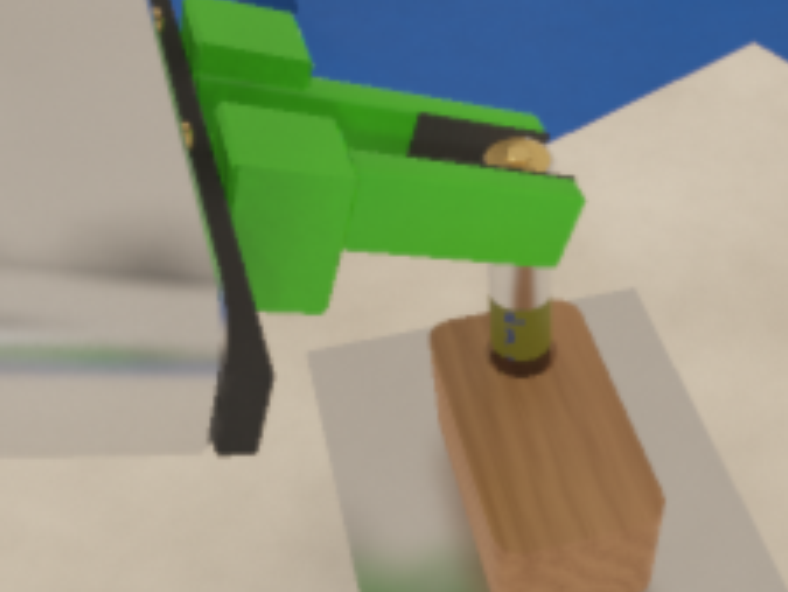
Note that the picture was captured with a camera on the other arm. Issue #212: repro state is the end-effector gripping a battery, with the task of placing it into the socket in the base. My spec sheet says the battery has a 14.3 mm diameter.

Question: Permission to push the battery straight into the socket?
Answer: Yes. It's lined up and straight, so guide it straight in.
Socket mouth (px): [521, 351]
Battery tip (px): [521, 339]
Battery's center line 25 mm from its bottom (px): [519, 257]
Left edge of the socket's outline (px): [490, 351]
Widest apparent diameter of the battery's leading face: 60 px
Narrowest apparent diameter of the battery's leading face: 43 px
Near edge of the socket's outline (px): [521, 374]
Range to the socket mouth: 24.2 cm
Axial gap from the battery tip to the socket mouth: 0.40 cm
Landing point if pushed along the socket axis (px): [521, 351]
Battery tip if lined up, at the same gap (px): [521, 339]
